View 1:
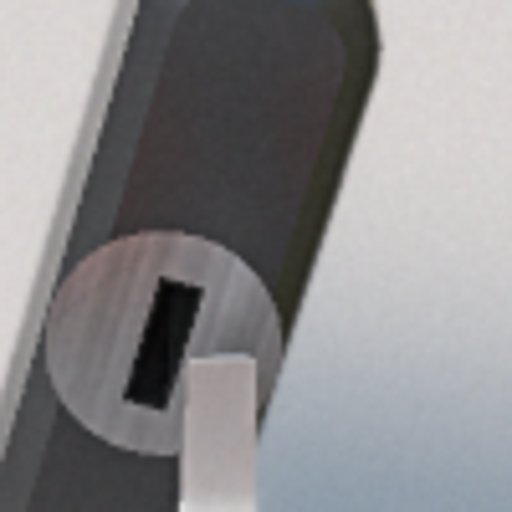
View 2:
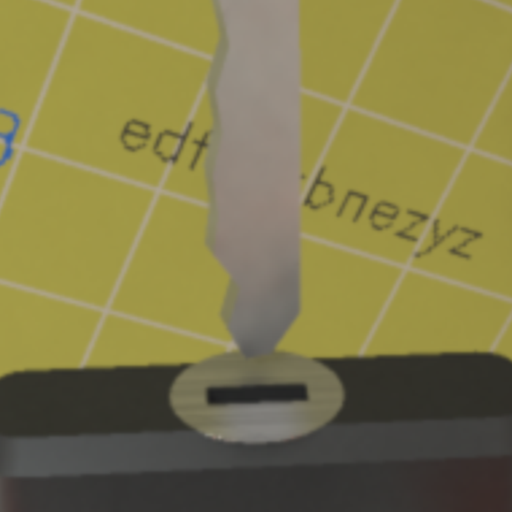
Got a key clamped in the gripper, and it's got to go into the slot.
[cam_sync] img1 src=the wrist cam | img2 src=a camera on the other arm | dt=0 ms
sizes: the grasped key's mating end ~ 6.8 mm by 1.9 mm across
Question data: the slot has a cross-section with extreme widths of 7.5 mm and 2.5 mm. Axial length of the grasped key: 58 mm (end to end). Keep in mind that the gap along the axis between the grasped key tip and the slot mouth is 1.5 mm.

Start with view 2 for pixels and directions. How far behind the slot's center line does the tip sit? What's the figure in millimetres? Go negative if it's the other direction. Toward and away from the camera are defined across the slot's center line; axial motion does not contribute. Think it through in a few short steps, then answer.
View 2: tip at (253, 350), slot at (256, 394)
View 1: tip at (230, 374), slot at (163, 344)
Let g be the gap along the axis, d the offset away from view 2's camera, and s the offset to the right in view 2
s ≈ -0.2 mm
In view 2 it looks 3.3 mm out along the axis: 0.85 g + 0.53 d = 3.3
In view 1 it looks 3.7 mm across the axis (right is positive): 0.96 d - 0.28 s = 3.7
Solving: g = 1.5 mm, d = 3.8 mm
Answer: 3.8
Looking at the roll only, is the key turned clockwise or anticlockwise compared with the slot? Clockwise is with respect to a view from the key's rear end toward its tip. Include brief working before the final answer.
Across its tip, its midline runs from (241, 352) to (266, 347)
Matched to the slot, that would run from (240, 350) to (267, 349)
So it's rolled about 17° anticlockwise
Answer: anticlockwise
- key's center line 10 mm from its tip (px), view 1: (228, 441)
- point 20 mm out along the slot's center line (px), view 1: (154, 485)
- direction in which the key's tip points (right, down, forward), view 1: [0.00, -0.38, 0.93]
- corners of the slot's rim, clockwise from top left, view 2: (205, 387), (305, 383), (308, 401), (207, 405)
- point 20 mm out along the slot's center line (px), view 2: (253, 139)
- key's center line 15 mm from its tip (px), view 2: (249, 164)
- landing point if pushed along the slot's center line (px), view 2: (254, 367)
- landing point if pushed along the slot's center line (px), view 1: (230, 364)
